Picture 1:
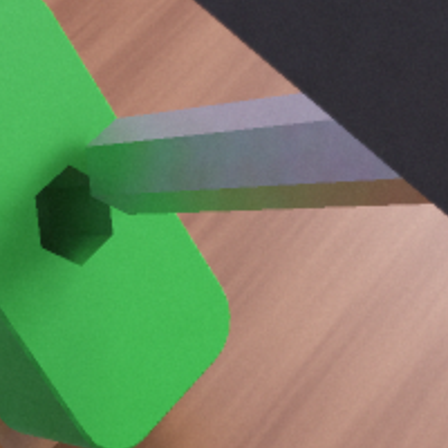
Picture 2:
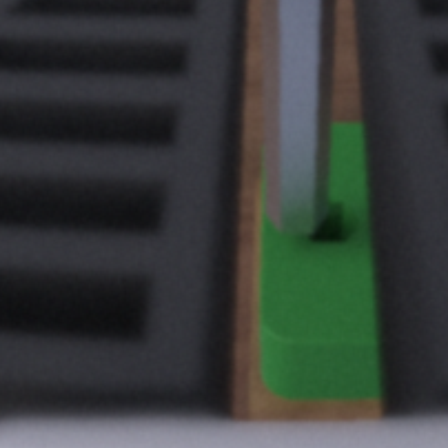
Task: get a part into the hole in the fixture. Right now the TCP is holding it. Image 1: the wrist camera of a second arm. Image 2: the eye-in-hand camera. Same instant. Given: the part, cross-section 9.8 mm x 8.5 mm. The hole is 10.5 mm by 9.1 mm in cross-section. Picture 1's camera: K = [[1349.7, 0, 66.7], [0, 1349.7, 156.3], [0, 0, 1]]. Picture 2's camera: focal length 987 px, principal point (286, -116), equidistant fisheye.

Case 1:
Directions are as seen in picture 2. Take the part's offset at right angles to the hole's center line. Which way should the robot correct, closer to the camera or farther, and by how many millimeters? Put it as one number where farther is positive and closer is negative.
+2.4 mm
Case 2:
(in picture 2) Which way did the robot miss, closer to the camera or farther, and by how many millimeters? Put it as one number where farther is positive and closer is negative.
-2.4 mm
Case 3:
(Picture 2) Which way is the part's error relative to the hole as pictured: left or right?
Left
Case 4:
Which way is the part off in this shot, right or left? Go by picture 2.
It's off to the left.
